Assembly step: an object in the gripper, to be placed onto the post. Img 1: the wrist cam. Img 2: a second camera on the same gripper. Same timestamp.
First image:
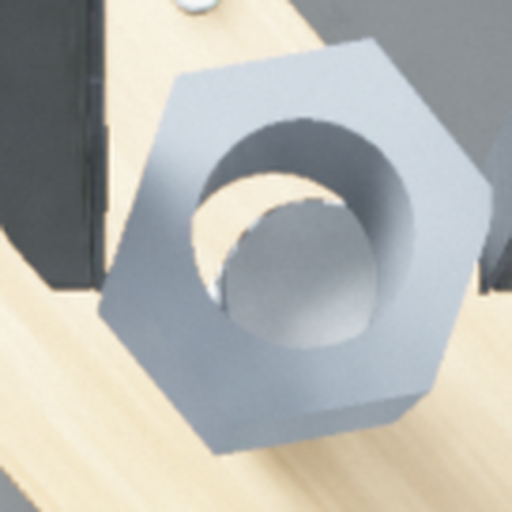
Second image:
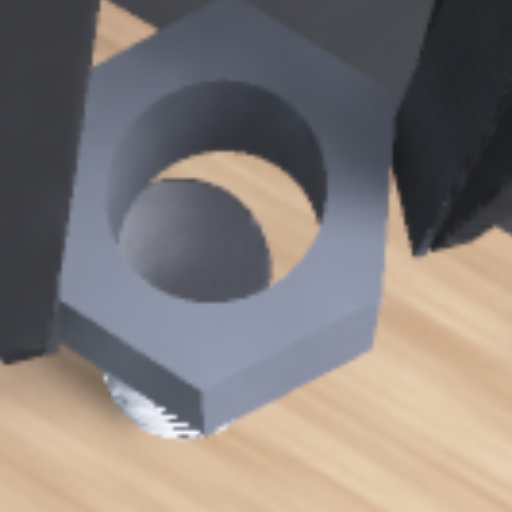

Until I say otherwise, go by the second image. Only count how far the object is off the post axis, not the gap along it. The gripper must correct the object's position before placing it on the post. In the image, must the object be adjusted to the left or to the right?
To the left
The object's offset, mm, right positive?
3.6 mm
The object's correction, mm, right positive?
-3.6 mm
